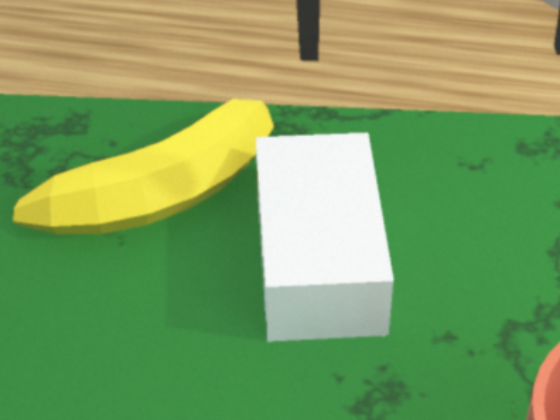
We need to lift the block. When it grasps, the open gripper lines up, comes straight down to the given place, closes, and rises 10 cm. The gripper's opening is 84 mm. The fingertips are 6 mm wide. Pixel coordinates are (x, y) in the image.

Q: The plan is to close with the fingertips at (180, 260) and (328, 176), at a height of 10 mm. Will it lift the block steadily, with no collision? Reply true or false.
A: false
